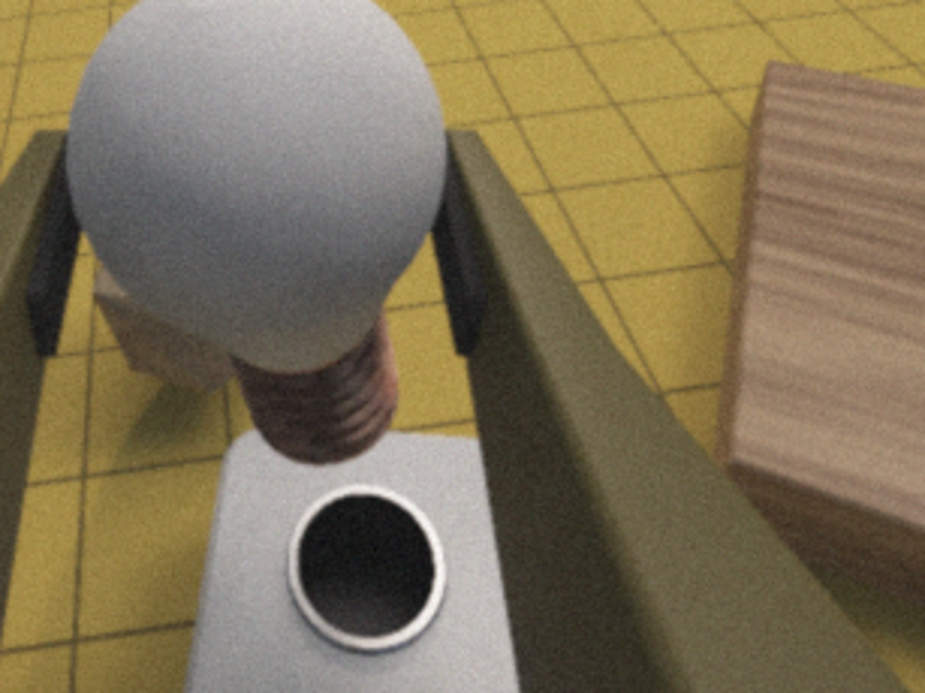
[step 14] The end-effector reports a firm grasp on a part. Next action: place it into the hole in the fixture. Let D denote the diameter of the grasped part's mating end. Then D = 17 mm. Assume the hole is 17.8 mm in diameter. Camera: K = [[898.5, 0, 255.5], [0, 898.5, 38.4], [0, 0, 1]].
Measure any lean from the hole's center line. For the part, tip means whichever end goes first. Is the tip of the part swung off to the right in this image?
Yes.
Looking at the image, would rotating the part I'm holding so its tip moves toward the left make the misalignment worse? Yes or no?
No
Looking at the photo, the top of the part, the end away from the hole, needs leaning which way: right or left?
right
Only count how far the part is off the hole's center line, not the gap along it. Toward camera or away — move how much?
3 mm toward the camera.
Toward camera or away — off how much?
3 mm away from the camera.
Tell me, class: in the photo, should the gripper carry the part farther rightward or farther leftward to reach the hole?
It should carry it farther rightward.
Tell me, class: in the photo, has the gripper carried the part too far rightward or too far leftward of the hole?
It has carried it too far leftward.
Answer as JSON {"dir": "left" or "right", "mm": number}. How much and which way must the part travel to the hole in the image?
{"dir": "right", "mm": 4}
